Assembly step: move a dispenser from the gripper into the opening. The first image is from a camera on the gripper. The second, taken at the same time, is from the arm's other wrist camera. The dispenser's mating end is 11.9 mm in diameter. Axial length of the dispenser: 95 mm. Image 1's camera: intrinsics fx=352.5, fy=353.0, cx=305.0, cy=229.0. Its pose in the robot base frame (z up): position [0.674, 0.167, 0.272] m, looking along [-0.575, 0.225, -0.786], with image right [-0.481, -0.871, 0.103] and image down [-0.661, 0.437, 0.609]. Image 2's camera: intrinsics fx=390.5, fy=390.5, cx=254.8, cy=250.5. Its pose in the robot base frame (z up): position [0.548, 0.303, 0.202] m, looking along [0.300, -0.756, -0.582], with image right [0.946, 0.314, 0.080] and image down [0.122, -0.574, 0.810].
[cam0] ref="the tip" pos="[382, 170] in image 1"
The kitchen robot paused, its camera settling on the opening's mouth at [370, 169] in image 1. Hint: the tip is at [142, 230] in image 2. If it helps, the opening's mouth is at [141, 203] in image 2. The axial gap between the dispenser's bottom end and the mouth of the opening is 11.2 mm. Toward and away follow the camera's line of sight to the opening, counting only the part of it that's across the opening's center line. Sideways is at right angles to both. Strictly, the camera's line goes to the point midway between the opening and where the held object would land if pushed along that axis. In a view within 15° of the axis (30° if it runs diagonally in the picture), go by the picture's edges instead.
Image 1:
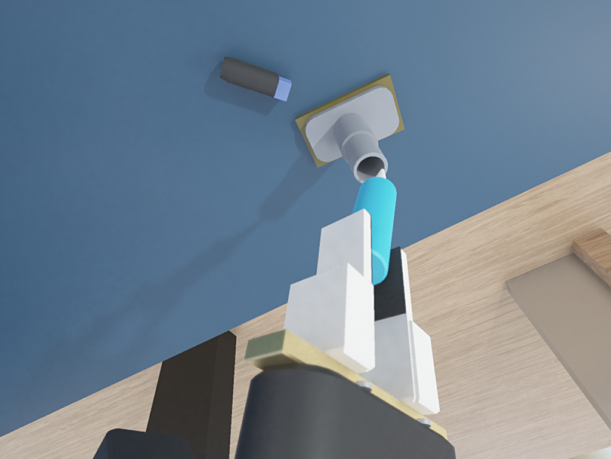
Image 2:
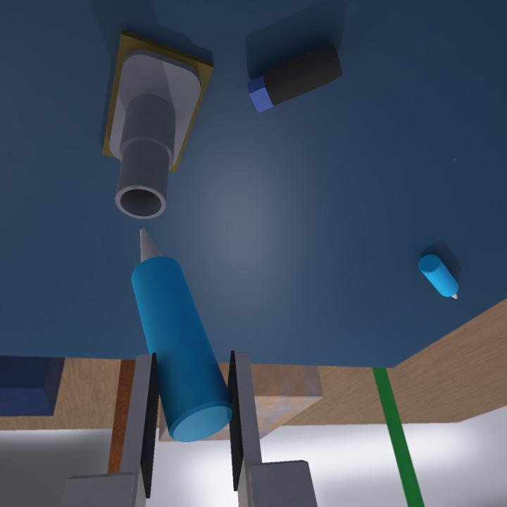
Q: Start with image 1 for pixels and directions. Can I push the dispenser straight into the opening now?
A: No. Tilt the dispenser's rear end 16° to the right and 15° away from the viewer, pivoting on its tip. Shift the dispenser 5.8 mm to the left. Then slide it straight in.
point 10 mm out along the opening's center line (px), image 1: [374, 176]
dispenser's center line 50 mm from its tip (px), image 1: [373, 211]
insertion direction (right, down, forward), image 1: [-0.10, -0.61, 0.79]
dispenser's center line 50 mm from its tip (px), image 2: [168, 310]
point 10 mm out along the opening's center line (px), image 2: [138, 219]
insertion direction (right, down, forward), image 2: [-0.08, -0.81, 0.58]
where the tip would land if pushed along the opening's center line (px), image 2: [144, 212]
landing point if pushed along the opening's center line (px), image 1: [377, 162]
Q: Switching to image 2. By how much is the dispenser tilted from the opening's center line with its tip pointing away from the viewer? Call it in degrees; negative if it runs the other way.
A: +17
